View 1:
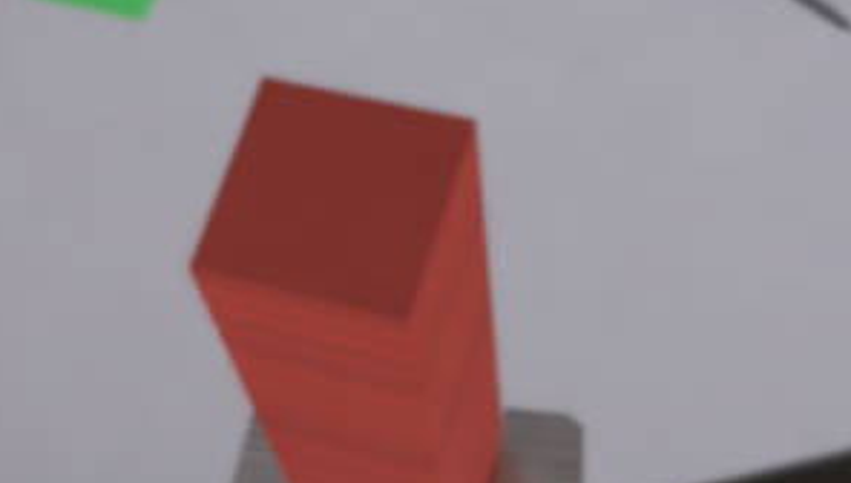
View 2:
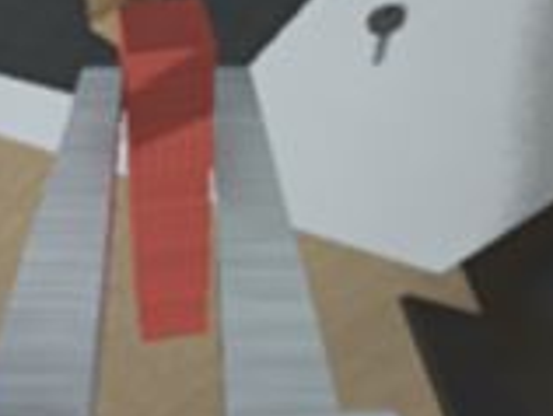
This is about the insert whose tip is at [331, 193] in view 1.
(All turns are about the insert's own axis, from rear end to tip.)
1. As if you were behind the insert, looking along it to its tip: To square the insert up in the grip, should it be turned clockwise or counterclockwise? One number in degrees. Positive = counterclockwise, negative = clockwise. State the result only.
-10

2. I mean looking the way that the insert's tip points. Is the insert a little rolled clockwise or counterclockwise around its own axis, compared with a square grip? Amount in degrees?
Counterclockwise, 10°

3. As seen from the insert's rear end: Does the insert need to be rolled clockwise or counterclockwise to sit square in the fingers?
Clockwise

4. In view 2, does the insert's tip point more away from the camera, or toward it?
Away
